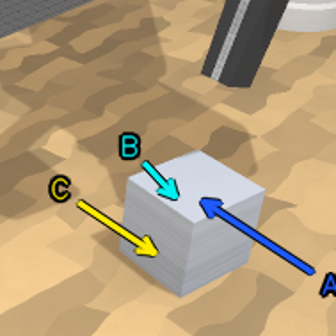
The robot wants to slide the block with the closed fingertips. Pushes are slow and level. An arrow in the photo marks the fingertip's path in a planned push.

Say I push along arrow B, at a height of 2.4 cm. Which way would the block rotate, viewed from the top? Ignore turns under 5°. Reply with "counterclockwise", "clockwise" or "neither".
neither
